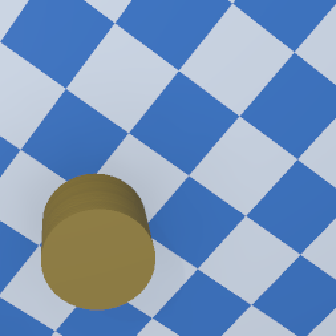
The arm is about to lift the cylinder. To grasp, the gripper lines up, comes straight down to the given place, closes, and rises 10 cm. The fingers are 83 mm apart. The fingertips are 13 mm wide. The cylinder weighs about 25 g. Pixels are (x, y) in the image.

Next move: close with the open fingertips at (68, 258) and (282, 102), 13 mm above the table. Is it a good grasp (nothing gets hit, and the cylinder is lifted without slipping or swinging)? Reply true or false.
false
